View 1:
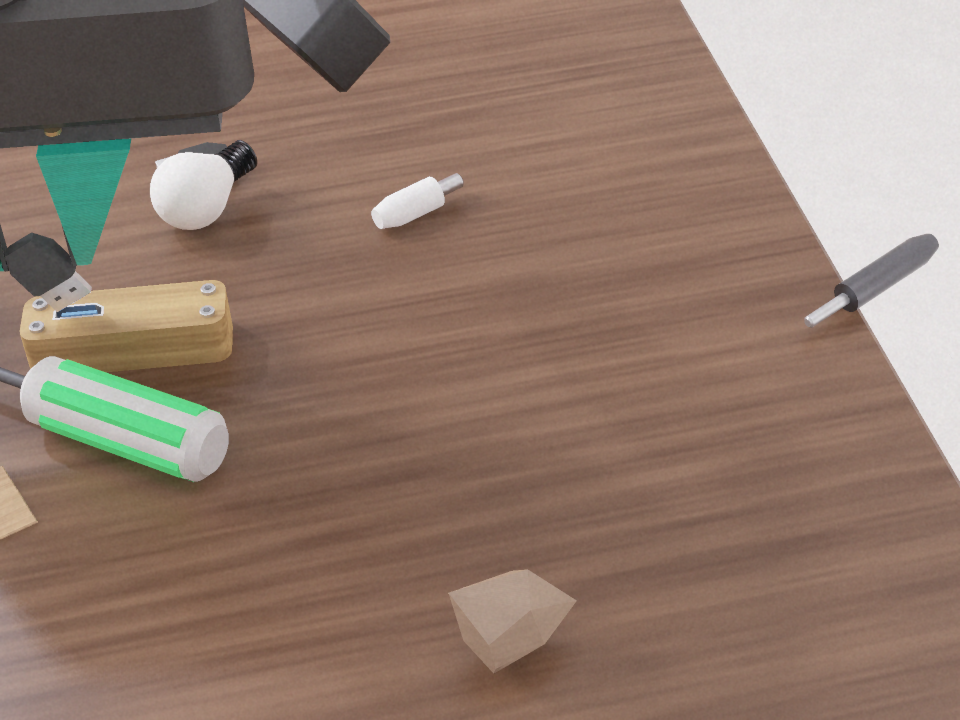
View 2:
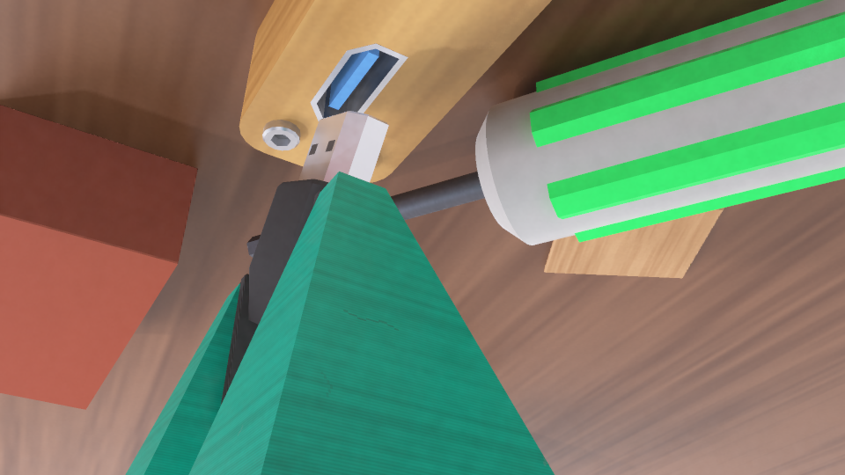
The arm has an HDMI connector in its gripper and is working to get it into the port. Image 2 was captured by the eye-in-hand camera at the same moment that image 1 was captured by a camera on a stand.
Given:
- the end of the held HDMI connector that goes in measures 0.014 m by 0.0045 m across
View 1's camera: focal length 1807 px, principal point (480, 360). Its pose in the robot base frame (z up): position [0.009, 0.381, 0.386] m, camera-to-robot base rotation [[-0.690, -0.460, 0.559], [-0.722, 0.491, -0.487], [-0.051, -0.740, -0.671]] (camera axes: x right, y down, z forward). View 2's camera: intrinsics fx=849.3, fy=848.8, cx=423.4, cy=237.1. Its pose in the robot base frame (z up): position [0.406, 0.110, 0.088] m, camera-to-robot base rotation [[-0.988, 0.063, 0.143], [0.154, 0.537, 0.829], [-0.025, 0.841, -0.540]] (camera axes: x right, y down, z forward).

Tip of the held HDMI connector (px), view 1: (75, 298)
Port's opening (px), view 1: (78, 311)
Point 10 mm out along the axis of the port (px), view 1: (72, 287)
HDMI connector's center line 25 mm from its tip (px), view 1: (21, 246)
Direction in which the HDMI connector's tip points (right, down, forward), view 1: [0.54, 0.62, 0.56]
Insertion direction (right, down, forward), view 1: [0.05, 0.74, 0.67]
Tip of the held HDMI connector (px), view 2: (350, 121)
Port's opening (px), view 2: (352, 87)
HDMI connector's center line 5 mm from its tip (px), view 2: (336, 160)
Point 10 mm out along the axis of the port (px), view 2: (346, 151)
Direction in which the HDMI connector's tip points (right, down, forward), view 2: [0.31, -0.94, 0.12]
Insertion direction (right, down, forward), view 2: [0.02, -0.84, 0.54]
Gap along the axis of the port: 5.4 mm
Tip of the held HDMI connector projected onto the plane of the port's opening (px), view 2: (353, 87)
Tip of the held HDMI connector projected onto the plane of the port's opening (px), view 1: (78, 311)
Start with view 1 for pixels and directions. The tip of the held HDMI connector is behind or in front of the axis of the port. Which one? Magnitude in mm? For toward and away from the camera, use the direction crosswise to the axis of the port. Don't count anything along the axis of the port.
In front, 0.1 mm
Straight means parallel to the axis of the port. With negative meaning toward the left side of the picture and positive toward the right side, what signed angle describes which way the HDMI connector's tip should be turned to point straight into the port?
-28.3°
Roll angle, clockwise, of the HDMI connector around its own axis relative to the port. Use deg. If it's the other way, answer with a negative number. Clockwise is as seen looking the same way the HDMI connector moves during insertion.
1.2
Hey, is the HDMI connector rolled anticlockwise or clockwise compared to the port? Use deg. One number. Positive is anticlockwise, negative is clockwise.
-1.2
